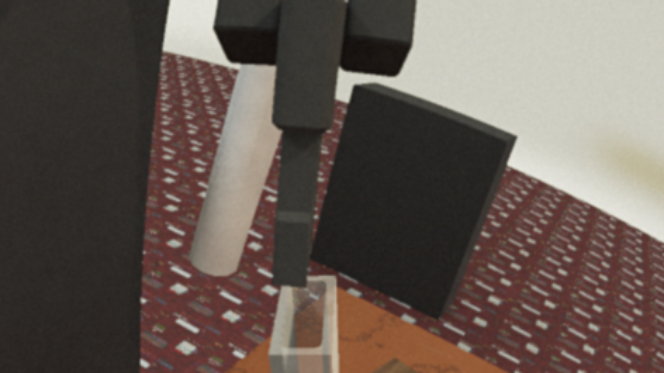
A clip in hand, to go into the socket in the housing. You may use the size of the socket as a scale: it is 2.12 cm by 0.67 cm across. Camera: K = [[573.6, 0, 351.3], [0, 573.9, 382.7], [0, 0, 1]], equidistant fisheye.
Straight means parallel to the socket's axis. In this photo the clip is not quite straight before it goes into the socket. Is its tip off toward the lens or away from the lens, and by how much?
Toward the lens, 5°

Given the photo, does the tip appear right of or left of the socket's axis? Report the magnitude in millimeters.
2 mm left

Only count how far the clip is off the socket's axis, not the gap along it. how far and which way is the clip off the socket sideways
2 mm left

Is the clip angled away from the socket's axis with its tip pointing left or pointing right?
Left

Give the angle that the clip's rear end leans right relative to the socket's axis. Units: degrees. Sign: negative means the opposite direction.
8

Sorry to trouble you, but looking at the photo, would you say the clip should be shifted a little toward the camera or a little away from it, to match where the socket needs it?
toward

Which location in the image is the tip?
(293, 264)

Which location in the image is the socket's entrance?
(305, 311)

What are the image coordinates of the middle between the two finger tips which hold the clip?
(312, 52)

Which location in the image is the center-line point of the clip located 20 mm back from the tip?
(302, 152)

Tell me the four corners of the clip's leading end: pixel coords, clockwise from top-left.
(281, 243), (311, 246), (306, 288), (271, 285)

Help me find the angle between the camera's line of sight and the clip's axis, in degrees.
66

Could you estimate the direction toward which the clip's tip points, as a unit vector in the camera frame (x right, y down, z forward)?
[-0.12, 0.81, 0.58]

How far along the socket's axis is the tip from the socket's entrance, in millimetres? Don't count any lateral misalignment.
7 mm

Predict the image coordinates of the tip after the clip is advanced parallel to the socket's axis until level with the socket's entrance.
(295, 298)

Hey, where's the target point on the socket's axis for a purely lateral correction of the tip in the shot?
(302, 276)
